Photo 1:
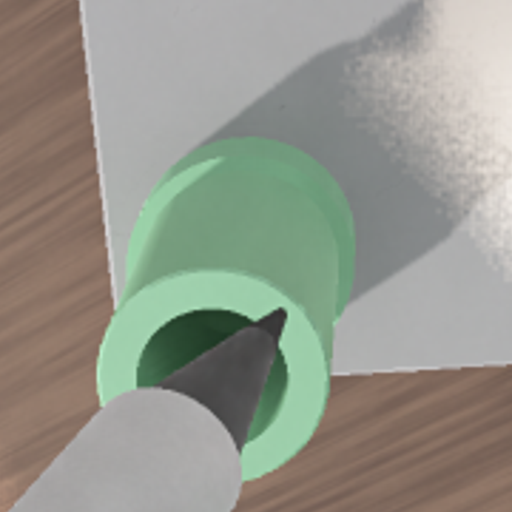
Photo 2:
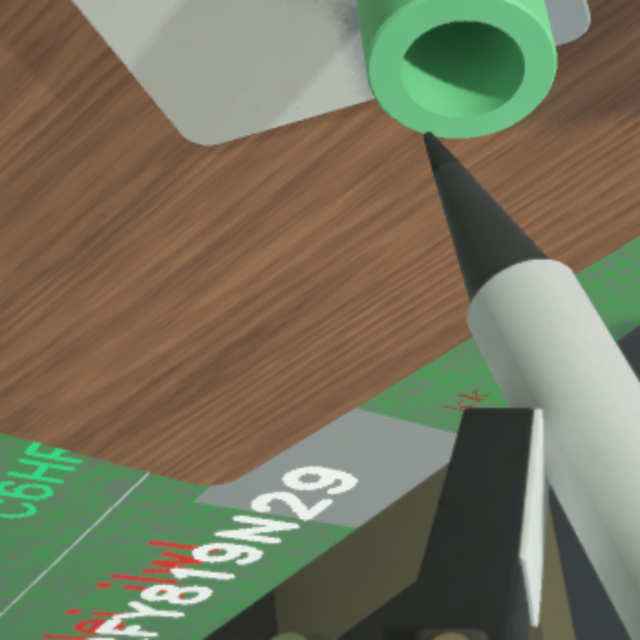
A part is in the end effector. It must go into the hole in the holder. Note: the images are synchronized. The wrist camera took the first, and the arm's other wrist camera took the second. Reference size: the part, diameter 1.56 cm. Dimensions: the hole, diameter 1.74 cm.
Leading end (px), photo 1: (280, 314)
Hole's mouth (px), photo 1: (211, 381)
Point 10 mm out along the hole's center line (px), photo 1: (202, 416)
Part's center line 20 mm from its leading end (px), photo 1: (218, 392)
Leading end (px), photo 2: (428, 135)
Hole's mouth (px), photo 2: (463, 71)
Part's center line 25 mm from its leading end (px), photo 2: (492, 250)
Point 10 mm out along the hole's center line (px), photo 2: (474, 124)
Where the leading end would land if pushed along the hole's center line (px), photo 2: (426, 126)
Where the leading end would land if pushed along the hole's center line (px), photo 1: (281, 308)

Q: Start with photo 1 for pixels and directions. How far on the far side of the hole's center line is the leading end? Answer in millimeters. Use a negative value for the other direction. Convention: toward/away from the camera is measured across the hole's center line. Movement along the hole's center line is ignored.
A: -10

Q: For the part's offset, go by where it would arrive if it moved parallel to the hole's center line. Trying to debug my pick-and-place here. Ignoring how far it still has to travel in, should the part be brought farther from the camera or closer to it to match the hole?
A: Farther

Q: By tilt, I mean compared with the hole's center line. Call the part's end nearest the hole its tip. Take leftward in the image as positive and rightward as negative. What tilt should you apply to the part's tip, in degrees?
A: 14°

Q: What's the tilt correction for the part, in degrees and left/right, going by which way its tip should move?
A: 14° left

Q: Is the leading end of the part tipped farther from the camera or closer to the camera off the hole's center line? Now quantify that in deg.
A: 7° closer

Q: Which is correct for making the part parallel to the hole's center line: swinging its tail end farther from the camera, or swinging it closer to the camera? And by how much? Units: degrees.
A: 7° closer
